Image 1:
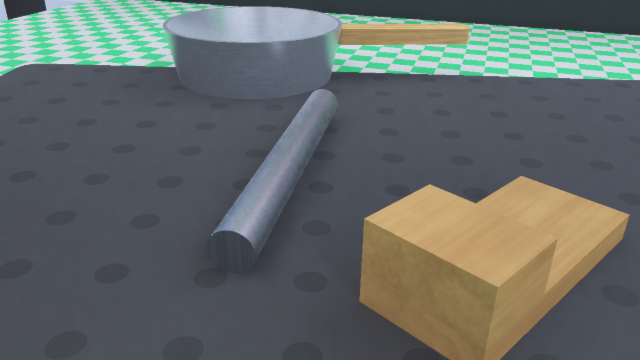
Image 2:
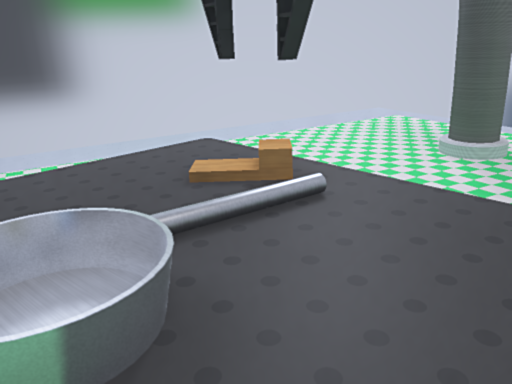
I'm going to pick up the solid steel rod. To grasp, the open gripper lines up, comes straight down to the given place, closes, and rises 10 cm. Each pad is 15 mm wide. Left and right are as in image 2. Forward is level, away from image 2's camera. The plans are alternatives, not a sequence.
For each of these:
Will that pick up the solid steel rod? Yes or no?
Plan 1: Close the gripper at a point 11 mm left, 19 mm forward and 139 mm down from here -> Yes
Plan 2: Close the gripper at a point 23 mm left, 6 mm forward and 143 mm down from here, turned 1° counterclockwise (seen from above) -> Yes
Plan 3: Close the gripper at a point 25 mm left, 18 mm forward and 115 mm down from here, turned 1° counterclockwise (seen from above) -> No
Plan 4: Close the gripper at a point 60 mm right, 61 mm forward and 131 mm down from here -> No
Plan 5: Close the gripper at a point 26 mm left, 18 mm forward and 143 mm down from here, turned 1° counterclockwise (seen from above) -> Yes
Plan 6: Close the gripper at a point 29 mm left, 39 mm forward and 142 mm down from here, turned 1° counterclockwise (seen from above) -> Yes
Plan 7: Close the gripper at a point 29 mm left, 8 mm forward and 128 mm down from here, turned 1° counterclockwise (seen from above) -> No
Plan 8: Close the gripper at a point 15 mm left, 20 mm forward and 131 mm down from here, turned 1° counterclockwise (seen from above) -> No
